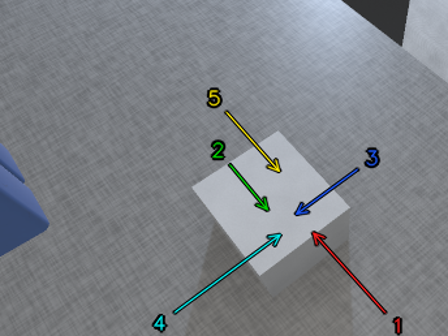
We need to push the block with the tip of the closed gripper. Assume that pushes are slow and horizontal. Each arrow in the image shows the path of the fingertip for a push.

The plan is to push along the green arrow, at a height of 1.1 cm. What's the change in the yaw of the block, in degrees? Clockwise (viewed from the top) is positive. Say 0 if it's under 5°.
0
